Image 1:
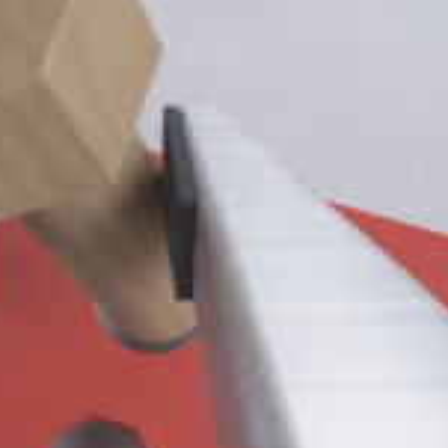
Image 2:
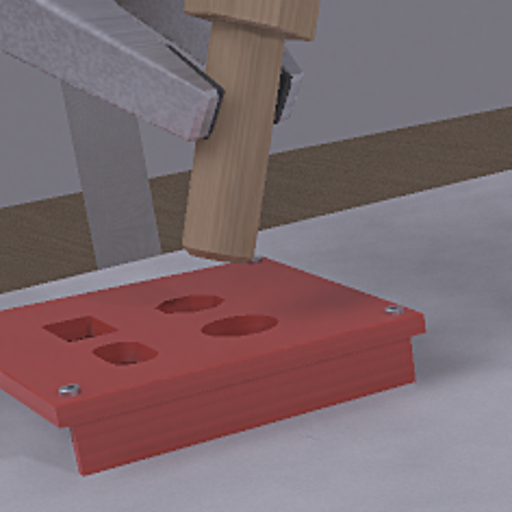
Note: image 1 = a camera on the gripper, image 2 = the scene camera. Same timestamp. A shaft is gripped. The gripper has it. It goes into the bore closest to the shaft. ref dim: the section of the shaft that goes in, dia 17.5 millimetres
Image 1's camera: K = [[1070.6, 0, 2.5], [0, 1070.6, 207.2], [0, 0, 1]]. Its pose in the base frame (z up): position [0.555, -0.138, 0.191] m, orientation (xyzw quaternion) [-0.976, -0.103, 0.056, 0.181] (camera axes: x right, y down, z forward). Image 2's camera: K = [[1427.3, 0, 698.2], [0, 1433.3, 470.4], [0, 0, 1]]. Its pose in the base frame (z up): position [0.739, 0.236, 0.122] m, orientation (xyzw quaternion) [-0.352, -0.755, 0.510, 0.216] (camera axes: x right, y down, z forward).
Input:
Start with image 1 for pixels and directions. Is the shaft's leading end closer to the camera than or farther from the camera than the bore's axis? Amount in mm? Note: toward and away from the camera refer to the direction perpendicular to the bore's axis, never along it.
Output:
3.6 mm closer
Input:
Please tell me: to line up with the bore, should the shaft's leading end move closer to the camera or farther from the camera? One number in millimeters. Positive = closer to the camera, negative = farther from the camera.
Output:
-3.6
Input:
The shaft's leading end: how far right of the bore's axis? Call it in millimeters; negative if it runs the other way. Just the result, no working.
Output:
1.2
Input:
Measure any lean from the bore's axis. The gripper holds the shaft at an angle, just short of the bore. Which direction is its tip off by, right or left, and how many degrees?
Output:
Right, 19 degrees
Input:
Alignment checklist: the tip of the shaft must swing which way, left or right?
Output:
left
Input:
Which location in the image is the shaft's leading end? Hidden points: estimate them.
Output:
x=161, y=290
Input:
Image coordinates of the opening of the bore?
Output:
x=151, y=298
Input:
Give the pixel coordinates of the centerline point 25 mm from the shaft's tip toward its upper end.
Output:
x=112, y=222
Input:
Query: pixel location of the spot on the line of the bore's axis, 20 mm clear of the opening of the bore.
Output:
x=159, y=259
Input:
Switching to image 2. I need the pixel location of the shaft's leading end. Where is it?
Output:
x=217, y=259
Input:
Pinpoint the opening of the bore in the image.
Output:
x=239, y=325
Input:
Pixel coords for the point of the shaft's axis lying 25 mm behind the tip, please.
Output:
x=231, y=159
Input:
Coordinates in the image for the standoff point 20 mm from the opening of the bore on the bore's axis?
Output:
x=227, y=248
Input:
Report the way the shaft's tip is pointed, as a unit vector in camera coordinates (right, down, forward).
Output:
[-0.19, 0.97, 0.15]
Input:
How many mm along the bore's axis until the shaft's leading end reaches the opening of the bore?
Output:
17.0 mm
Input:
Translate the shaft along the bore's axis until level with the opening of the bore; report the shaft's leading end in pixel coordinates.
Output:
x=228, y=324
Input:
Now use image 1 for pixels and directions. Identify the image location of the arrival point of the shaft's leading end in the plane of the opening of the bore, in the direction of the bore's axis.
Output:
x=154, y=320
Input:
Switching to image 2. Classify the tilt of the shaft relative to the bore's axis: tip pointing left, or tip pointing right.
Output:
left
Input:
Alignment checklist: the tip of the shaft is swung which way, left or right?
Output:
left
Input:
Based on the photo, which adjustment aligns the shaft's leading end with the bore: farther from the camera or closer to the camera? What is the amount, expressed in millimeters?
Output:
2.6 mm closer
